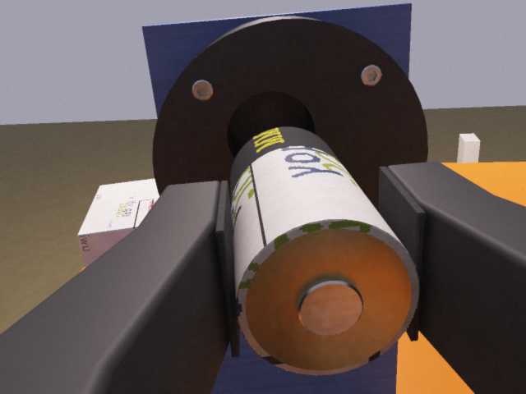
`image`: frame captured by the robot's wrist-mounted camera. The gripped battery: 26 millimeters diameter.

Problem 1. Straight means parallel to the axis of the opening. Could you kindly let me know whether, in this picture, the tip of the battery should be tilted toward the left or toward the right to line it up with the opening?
The tip should be tilted toward the right.

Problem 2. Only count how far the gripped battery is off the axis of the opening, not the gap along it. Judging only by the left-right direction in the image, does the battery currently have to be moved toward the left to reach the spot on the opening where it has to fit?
Yes

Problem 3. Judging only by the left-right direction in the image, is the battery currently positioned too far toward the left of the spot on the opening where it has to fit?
No

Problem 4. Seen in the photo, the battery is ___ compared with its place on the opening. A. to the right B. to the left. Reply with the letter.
A
